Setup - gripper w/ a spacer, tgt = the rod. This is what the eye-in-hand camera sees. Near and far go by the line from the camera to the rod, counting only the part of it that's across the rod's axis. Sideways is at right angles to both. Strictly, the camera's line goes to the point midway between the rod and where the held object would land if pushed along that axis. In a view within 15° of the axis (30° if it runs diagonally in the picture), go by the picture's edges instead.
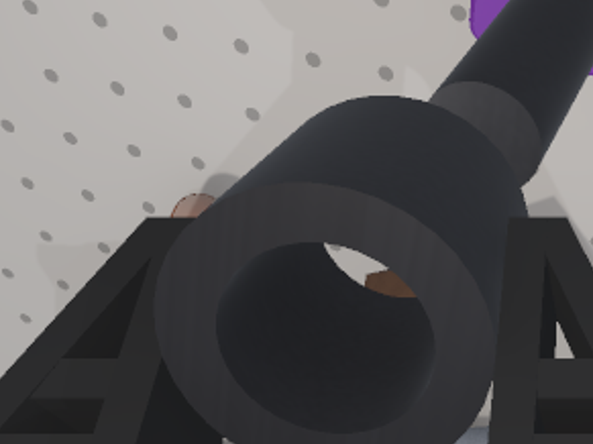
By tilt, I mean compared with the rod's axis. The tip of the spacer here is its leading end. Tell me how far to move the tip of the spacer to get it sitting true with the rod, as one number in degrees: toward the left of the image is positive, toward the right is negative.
-2°
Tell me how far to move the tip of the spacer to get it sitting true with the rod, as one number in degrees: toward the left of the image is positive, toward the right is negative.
-2°
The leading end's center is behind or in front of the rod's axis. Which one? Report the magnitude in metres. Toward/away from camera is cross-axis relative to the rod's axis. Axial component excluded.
0.0012 m in front
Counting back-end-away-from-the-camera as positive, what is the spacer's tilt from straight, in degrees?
-15 degrees
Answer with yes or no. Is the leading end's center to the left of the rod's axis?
Yes
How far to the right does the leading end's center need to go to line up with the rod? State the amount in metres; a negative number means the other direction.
0.0016
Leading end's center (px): (400, 222)
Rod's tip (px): (480, 140)
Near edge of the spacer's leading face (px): (468, 120)
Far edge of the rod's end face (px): (452, 181)
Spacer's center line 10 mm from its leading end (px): (366, 277)
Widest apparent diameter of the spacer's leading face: 267 px
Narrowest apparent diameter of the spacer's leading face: 233 px
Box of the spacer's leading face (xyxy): [269, 95, 529, 335]
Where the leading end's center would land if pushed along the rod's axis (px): (472, 120)
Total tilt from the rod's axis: 15°
